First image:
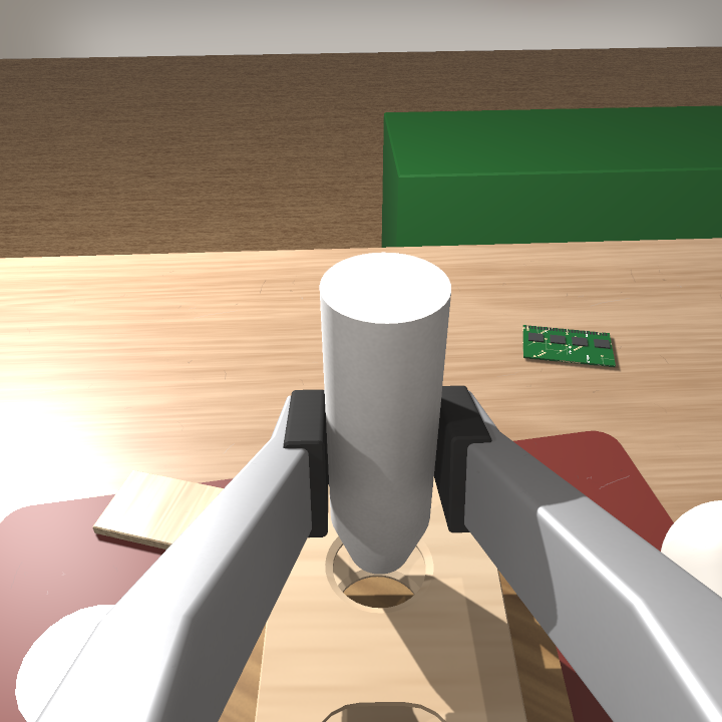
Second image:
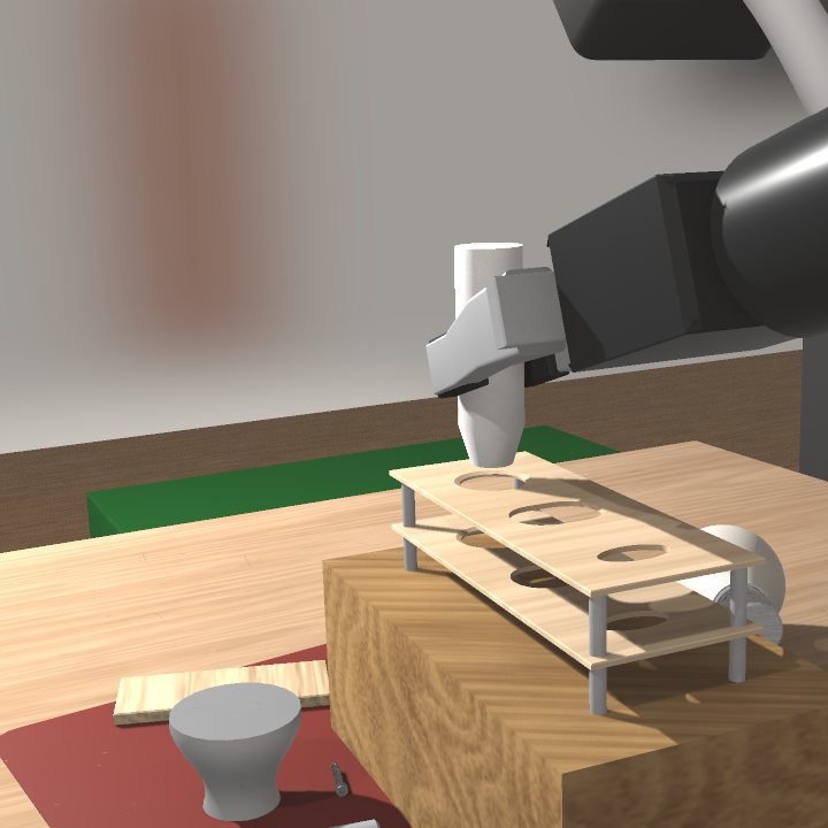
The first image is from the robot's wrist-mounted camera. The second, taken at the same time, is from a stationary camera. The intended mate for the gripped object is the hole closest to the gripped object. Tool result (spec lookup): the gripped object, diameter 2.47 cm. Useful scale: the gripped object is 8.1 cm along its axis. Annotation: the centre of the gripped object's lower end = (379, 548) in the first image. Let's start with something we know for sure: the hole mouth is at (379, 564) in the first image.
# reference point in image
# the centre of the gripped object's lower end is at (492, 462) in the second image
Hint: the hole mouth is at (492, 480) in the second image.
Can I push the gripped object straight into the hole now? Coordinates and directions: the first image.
Yes. It's lined up and straight, so push it straight in.
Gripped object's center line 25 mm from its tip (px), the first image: (380, 484)
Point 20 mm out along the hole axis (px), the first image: (380, 515)
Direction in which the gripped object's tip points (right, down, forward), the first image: [0.00, 0.78, 0.63]
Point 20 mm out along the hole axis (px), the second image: (491, 428)
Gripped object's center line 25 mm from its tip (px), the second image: (491, 397)
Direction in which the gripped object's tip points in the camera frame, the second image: [0.03, 0.97, 0.22]
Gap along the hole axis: 6.9 mm
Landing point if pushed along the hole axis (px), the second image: (492, 480)
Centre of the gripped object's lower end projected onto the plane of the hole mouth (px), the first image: (379, 564)
